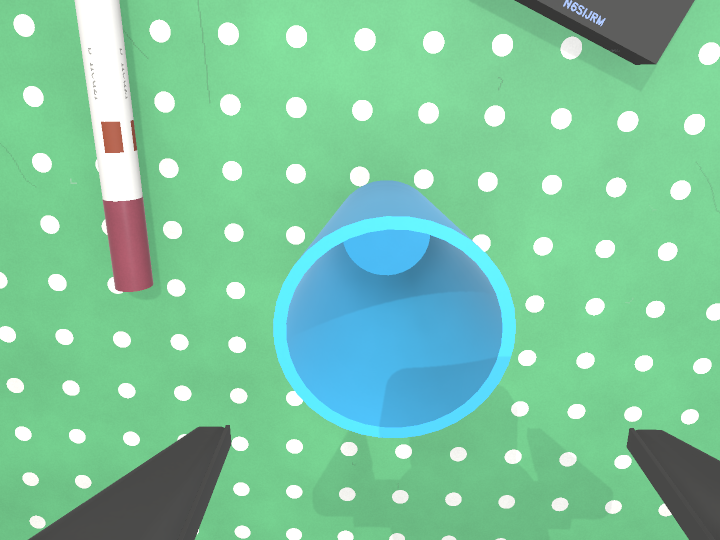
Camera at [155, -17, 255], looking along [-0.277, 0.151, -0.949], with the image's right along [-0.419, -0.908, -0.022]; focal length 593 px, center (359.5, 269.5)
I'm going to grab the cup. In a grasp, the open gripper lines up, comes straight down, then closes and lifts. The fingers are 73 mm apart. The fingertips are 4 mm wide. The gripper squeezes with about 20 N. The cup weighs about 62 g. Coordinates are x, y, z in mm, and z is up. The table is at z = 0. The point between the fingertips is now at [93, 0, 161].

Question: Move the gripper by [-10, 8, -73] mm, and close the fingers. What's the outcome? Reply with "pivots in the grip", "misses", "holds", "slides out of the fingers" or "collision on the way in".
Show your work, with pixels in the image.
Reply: Open fingertips: [276, 332] and [513, 333]
Their height above the table: 88 mm
Way in: clear.
The fingers overlap it by 21 mm from their tips.
Width at the pads: 62 mm
Once gripped, the pads press on it about 5° from head-on.
Weight: about 62 g
Center of mass: [388, 269], 10 mm horizontally from the middle of where it's gripped
The pads can hold that.
Answer: holds

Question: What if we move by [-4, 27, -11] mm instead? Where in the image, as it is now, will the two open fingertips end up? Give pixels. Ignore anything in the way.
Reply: [142, 464] and [487, 467]

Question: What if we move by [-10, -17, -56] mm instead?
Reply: [346, 324] and [614, 325]
